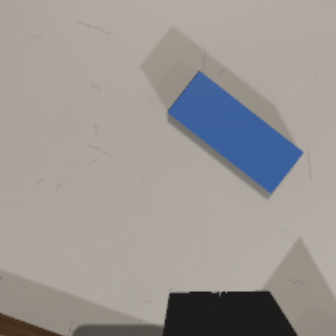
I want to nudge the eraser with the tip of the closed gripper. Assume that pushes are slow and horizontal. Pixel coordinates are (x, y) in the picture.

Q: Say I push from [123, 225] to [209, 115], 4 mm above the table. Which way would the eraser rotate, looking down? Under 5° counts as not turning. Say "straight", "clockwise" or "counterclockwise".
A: clockwise

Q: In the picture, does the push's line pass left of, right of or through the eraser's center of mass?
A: Left of it
